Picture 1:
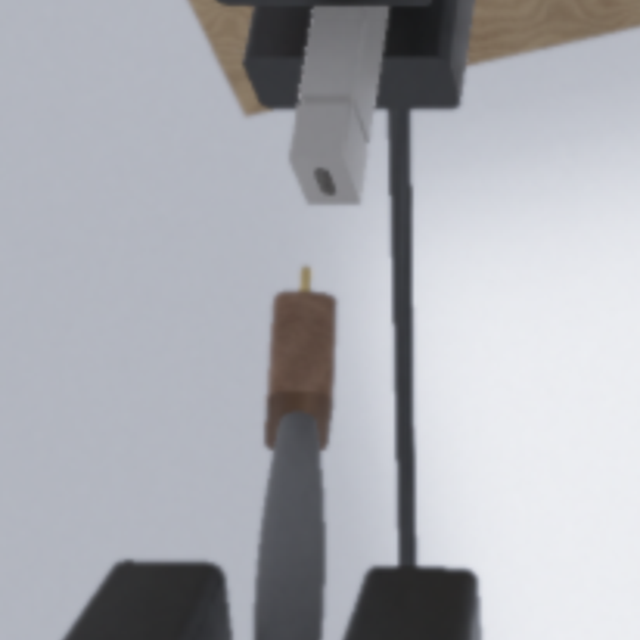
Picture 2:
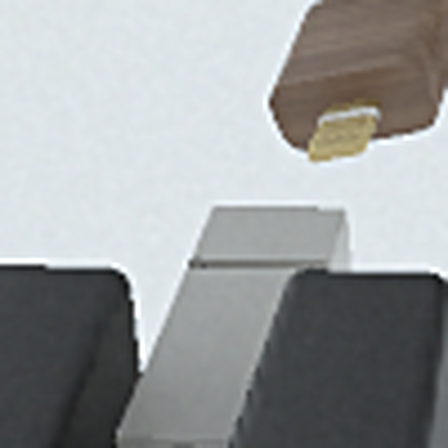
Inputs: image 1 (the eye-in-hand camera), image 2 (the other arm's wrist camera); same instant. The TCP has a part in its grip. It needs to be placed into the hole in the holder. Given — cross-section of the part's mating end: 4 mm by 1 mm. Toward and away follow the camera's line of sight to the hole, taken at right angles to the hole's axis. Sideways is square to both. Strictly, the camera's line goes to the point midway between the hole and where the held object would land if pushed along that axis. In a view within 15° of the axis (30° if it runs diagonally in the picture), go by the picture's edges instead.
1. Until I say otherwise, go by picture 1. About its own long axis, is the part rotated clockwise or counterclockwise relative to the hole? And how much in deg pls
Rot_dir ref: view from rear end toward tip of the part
Clockwise, 15 deg

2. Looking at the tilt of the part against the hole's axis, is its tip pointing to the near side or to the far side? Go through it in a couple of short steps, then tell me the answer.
If it were straight, the part would be seen about 61° from end-on
It's seen about 57° from end-on
Its rear end leans 61 - 57 = 4° to the near side, so its tip points to the far side
So: Far side

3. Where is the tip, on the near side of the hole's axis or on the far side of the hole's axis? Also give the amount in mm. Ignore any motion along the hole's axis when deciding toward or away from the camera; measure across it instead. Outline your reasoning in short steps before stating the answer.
Picture 1: tip at x=305, y=277, hole at x=325, y=181
Picture 2: tip at x=335, y=153, hole at x=281, y=243
Let g be the gap along the axis, d the offset away from picture 1's camera, and s the offset to the right in picture 1
s ≈ -0.4 mm
In picture 1 it looks 8.6 mm out along the axis: 0.85 g + 0.52 d = 8.6
In picture 2 it looks 6.3 mm out along the axis: 0.56 g - 0.51 d + 0.65 s = 6.3
Solving: g = 10.8 mm, d = -1.0 mm
So: Near side, 1.0 mm

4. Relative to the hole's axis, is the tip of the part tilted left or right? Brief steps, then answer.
Tip at x=305, y=277
30 mm back along its center line: x=290, y=592
If it were straight, that would be at x=255, y=601
The difference has a component of 33.0 px right
At about 12.75 px/mm, that's 33.0 / 12.75 = 2.6 mm
Its rear end leans asin(2.6 / 30) = 5° that way, so its tip points left
So: Left

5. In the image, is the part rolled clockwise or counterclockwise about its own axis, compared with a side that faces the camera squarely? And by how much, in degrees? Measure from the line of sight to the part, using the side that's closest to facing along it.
Unclear from this view: somewhere between 19 deg clockwise and 13 deg counterclockwise. I'd look again from closer, or from another side.
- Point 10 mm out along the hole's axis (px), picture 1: x=310, y=277
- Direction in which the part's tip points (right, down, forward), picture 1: [-0.07, -0.84, 0.54]
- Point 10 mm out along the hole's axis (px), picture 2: x=313, y=158
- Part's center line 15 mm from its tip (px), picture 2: x=386, y=20
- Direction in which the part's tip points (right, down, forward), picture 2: [-0.08, 0.51, -0.86]
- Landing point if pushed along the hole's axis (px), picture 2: x=302, y=244
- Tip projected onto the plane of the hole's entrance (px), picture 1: x=321, y=174

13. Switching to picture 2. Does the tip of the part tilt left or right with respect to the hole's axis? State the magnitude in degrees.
Left, 1 deg
